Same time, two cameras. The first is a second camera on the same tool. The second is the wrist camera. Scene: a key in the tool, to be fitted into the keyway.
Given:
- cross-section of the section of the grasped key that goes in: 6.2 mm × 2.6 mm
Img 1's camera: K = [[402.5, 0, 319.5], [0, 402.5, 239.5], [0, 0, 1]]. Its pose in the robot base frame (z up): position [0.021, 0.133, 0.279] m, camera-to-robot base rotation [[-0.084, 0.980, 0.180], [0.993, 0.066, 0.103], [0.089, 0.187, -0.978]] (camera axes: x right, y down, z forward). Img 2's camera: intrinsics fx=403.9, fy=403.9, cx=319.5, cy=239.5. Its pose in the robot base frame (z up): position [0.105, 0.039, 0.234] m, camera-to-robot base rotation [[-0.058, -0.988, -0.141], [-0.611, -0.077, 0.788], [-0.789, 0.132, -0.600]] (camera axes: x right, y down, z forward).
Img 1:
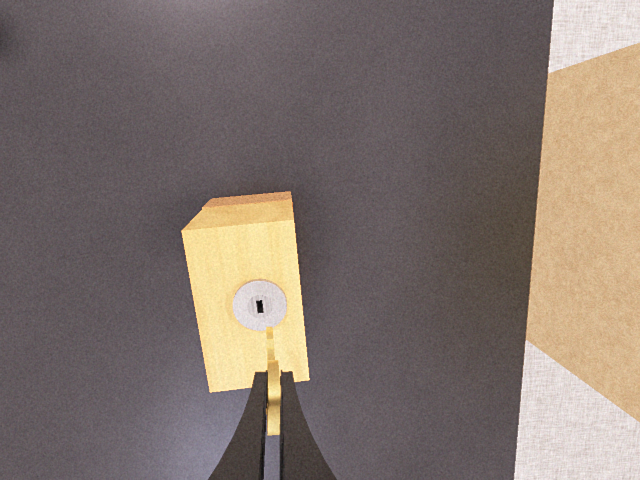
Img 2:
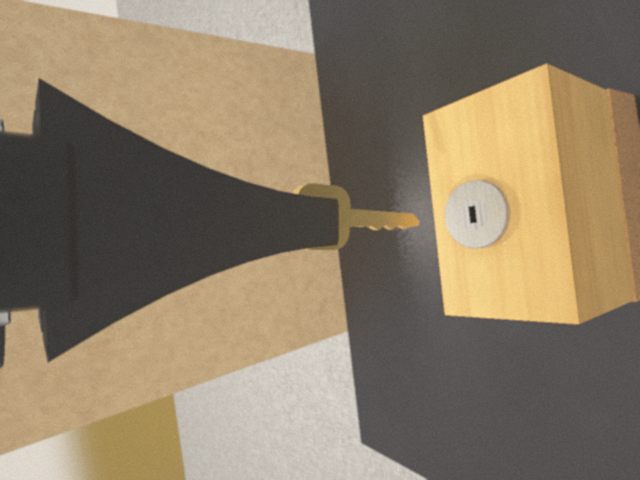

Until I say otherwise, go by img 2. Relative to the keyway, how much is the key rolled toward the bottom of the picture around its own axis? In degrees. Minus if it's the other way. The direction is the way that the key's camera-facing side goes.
+7
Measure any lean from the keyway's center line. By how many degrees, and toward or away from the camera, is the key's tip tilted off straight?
3 degrees, toward the camera.
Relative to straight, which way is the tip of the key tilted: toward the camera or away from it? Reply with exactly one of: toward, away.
toward
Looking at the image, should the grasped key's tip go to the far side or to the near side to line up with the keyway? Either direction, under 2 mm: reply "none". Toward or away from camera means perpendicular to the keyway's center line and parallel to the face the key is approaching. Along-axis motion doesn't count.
Near side
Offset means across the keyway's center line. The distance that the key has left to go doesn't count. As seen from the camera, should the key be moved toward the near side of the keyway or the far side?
near
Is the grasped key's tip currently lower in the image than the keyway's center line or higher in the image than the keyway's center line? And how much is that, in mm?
2 mm lower
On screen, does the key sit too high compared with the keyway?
No
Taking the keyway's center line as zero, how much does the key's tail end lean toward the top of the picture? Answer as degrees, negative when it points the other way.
+4
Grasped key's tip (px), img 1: (269, 328)
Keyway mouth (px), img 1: (259, 306)
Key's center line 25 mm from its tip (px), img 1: (271, 365)
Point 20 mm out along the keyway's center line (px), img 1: (257, 326)
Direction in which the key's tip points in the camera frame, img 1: [-0.15, -0.33, 0.93]
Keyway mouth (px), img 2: (472, 214)
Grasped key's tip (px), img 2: (415, 223)
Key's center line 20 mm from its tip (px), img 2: (373, 220)
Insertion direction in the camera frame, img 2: [0.80, -0.06, 0.60]
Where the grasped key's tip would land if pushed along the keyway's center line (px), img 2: (460, 221)
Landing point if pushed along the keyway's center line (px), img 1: (270, 301)
